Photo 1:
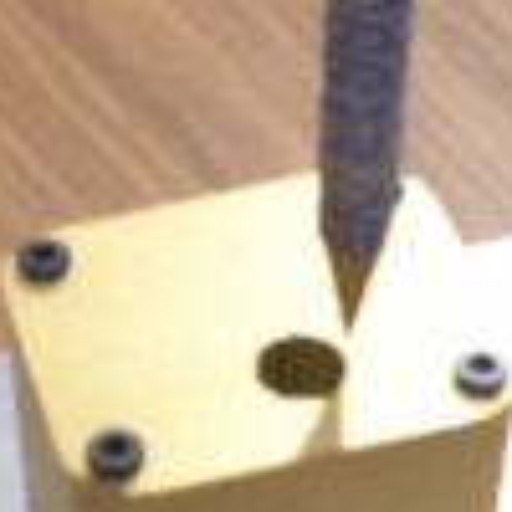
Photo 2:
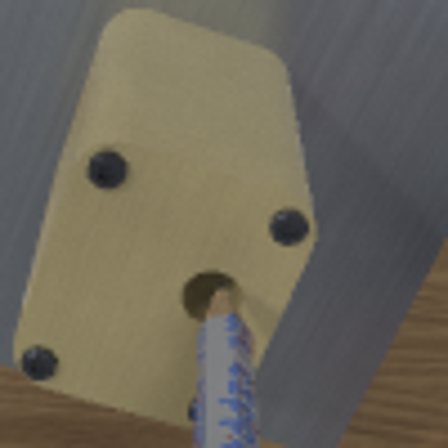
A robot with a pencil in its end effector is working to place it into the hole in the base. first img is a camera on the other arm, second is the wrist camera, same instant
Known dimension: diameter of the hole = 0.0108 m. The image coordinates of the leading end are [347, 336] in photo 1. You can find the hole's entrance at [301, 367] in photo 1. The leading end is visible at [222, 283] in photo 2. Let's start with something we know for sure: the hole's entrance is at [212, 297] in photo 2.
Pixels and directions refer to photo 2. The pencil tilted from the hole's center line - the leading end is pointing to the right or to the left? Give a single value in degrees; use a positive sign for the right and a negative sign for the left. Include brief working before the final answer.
Leading end at [222, 283]
30 mm back along its center line: [225, 394]
If it were straight, that would be at [225, 394]
The difference has a component of 0.0 px to the right
At about 6.89 px/mm, that's 0.0 / 6.89 = 0.0 mm
Its tail end leans asin(0.0 / 30) = 0° that way
So: 0
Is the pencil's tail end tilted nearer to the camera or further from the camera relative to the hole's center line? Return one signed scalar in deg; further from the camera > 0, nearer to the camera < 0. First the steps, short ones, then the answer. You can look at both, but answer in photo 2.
If it were straight, the pencil would be seen about 32° from end-on
It's seen about 32° from end-on
Its tail end leans 32 - 32 = 0°
So: 0
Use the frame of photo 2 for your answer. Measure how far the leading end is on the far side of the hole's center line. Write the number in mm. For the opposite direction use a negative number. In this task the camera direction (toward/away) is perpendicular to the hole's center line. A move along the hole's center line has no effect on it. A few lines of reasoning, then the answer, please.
Photo 2: leading end at [222, 283], hole at [212, 297]
Photo 1: leading end at [347, 336], hole at [301, 367]
Let g be the gap along the axis, d the offset away from photo 2's camera, and s the offset to the right in photo 2
s ≈ 1.8 mm
In photo 2 it looks -2.4 mm out along the axis: 0.55 g + 0.84 d - 0.01 s = -2.4
In photo 1 it looks 3.5 mm out along the axis: 0.7 g - 0.47 d - 0.53 s = 3.5
Solving: g = 3.1 mm, d = -4.9 mm
So: -4.9
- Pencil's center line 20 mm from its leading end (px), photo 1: [357, 195]
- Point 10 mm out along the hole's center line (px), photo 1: [304, 300]
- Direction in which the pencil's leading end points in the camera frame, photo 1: [0.06, 0.65, 0.76]
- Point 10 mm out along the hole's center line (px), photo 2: [212, 330]
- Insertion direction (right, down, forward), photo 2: [0.02, -0.46, 0.89]
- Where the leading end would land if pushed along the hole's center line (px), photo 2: [222, 273]
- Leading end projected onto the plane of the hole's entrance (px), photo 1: [346, 356]
